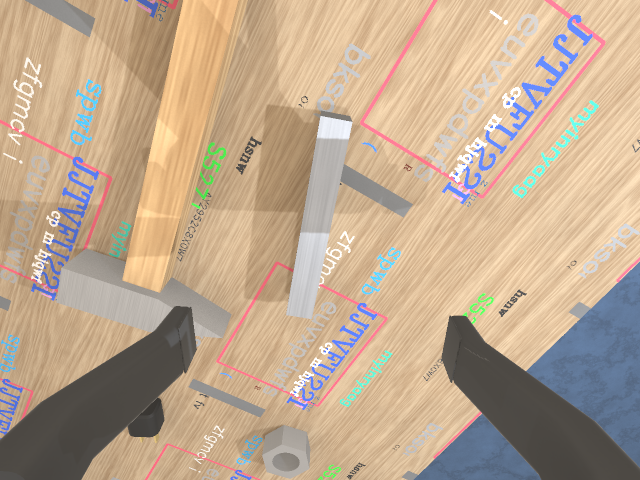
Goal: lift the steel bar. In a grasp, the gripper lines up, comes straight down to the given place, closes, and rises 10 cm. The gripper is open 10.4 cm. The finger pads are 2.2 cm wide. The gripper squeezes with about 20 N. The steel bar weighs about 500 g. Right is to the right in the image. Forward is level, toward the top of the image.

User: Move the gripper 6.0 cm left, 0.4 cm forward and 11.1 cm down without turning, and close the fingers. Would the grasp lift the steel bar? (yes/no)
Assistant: no
